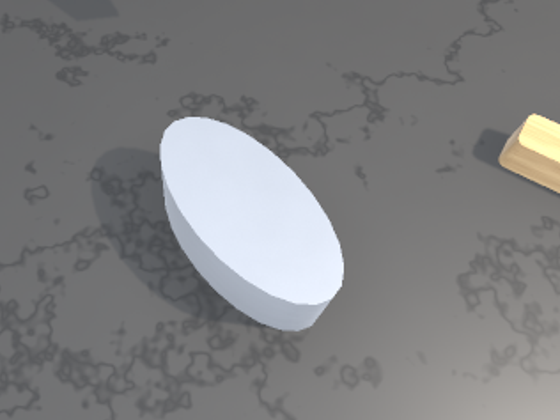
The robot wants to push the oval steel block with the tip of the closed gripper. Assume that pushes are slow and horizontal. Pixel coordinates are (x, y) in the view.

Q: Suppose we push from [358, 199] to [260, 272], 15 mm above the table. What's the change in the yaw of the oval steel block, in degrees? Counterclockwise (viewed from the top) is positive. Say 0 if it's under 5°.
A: -35

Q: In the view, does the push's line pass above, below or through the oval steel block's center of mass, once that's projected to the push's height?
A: Below it

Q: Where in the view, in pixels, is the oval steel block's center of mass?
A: [243, 223]

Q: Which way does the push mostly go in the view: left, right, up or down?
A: left
